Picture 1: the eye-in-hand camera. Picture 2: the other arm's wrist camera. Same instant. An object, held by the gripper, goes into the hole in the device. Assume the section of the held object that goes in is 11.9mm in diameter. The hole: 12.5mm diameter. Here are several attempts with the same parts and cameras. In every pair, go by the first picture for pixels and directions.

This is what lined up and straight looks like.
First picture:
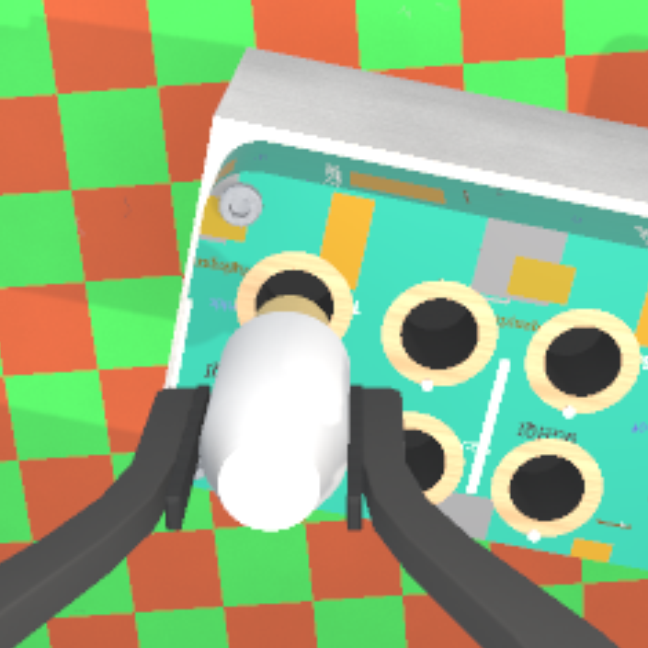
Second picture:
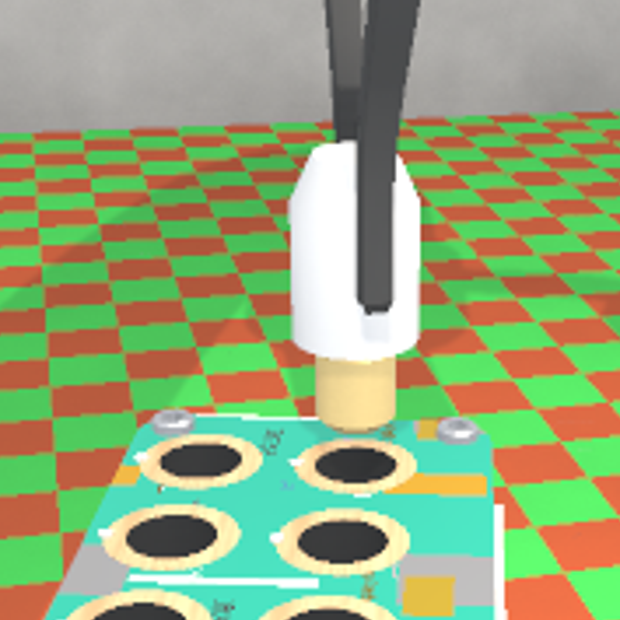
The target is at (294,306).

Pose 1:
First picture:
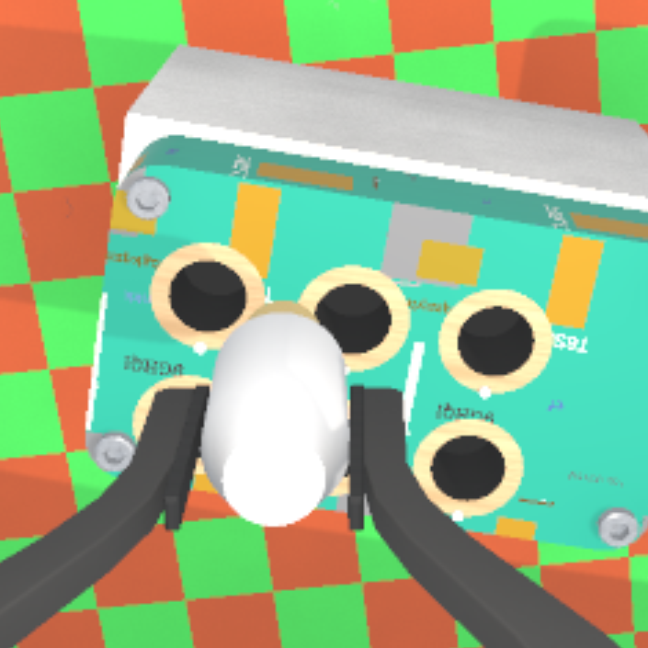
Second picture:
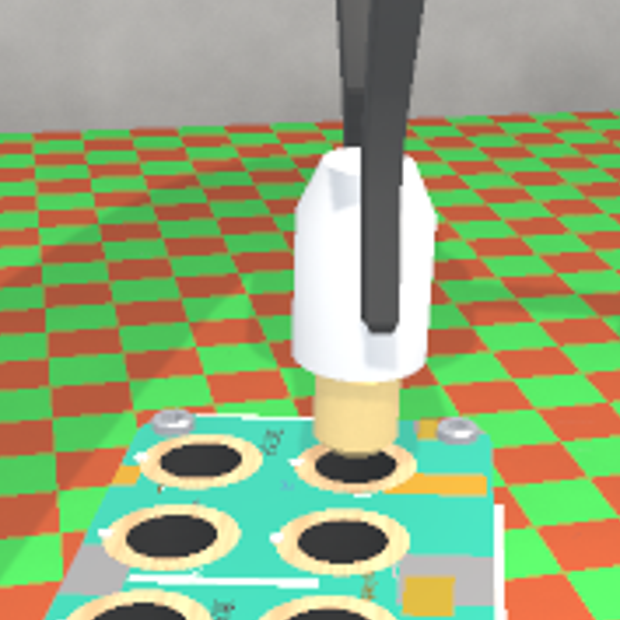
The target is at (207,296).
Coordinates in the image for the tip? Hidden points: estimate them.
(282,332)

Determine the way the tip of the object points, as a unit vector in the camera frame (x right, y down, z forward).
[-0.05, -0.21, 0.98]

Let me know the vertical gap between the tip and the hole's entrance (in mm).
9.8
